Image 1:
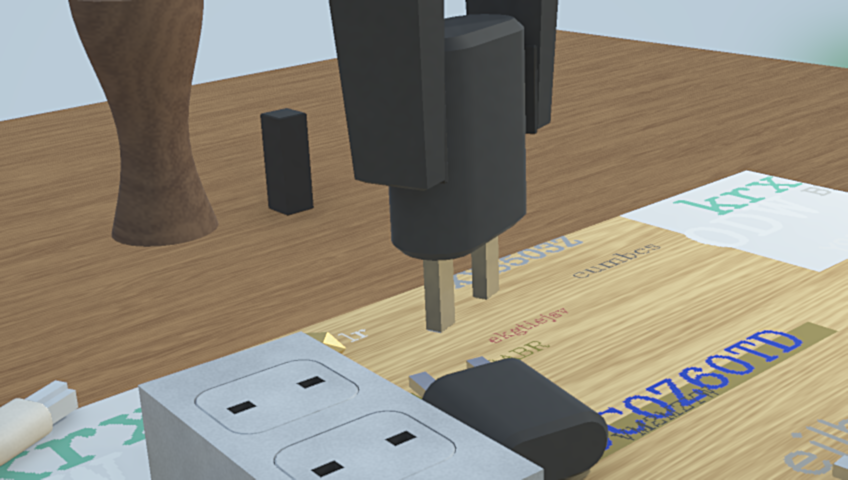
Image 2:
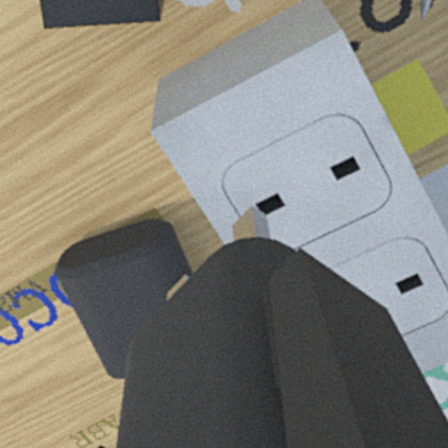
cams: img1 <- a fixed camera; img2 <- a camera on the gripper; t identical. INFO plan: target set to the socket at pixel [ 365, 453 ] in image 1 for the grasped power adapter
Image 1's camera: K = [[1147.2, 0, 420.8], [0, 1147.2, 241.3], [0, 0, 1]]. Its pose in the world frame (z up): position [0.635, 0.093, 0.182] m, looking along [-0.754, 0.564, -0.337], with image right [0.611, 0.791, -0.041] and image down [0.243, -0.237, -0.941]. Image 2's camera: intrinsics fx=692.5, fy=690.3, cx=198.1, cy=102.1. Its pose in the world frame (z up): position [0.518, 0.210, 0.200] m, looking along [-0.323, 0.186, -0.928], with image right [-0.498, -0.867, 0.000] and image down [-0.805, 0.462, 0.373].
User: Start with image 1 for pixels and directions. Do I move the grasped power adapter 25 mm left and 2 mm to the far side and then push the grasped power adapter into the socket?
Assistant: Not yet. Roll the grasped power adapter 22 degrees clockwise, as seen from its rear end. Then make that move, and guide it straight in.
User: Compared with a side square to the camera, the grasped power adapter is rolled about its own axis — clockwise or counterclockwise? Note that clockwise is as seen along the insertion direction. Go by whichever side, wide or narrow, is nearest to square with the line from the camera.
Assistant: Clockwise
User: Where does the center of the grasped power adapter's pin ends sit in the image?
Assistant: (464, 311)
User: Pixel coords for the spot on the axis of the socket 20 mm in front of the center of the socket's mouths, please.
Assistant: (360, 379)
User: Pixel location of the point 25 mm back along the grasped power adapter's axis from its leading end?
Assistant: (460, 208)
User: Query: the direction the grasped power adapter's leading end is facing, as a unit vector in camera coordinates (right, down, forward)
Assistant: [0.04, 0.95, 0.32]
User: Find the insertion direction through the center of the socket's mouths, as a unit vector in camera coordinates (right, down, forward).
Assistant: [0.04, 0.94, 0.34]
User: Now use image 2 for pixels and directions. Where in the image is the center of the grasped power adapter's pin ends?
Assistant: (215, 254)
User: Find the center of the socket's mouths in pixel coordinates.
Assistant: (307, 186)
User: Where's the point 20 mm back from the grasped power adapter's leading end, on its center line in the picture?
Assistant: (218, 317)
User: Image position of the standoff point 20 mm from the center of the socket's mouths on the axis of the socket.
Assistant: (319, 227)
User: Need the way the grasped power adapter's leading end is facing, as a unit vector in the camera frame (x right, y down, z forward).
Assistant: [0.00, -0.39, 0.92]
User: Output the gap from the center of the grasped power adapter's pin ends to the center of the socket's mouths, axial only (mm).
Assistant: 37
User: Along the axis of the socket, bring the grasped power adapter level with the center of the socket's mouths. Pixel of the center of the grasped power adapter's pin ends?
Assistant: (212, 172)
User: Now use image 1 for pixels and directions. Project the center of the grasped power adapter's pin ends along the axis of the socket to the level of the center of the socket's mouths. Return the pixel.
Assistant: (468, 451)
